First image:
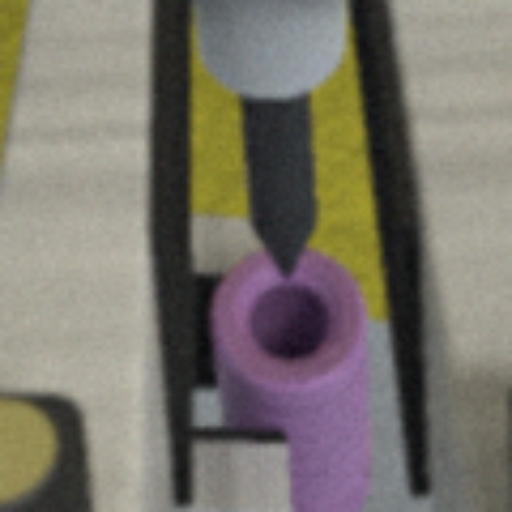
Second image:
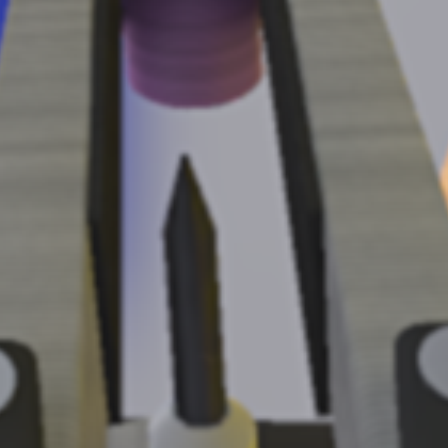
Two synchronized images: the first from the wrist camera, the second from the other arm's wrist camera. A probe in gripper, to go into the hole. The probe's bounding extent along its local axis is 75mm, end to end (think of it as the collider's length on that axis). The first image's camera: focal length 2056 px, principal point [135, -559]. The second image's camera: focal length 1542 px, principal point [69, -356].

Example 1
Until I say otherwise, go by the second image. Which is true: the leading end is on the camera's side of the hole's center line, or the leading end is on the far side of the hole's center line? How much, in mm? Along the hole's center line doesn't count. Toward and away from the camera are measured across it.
0.1 mm to the far side
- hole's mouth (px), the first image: [288, 312]
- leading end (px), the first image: [287, 274]
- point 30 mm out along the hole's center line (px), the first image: [270, 59]
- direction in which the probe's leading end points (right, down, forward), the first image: [0.08, 0.80, 0.59]
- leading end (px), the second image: [184, 155]
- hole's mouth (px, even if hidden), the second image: [195, 77]
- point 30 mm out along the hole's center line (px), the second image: [216, 384]
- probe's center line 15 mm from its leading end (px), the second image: [194, 308]
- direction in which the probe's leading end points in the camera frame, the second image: [-0.07, -0.97, -0.21]
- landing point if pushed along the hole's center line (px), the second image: [178, 77]
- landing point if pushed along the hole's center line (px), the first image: [291, 330]
